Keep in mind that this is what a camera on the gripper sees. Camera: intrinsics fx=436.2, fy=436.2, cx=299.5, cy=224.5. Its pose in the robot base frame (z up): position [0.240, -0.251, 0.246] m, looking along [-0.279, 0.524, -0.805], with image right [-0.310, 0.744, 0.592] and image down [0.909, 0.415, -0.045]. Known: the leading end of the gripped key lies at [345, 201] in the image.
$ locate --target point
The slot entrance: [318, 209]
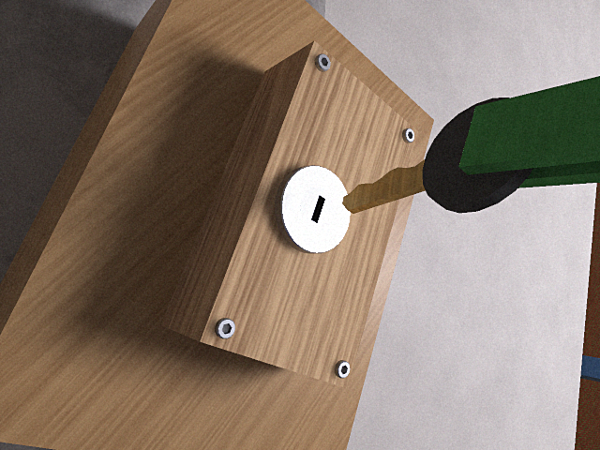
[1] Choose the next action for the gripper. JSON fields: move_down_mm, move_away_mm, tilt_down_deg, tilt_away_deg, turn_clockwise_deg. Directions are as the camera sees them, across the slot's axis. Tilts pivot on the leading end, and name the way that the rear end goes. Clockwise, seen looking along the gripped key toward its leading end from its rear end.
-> {"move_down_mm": 1.2, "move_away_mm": -0.7, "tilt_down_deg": 9, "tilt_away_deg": -2, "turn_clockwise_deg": 0}
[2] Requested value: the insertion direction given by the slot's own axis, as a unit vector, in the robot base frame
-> [0.00, 0.00, -1.00]
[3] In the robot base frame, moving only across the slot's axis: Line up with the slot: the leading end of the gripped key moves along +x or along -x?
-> +x
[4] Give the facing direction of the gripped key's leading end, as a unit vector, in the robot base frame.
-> [0.15, 0.04, -0.99]
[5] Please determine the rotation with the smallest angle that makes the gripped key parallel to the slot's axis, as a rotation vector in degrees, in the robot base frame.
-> [-3, 9, 0]
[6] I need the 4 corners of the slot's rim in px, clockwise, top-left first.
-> [319, 194], [325, 198], [317, 223], [310, 219]
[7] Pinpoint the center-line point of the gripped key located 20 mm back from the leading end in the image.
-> [397, 183]
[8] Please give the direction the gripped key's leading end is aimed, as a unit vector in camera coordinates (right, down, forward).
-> [-0.60, 0.20, 0.78]
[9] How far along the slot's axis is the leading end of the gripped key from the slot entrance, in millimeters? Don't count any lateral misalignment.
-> 12.5 mm
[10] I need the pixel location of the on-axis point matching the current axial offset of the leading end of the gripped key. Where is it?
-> [344, 206]
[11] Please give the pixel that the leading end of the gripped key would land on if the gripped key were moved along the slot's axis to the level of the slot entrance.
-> [319, 205]
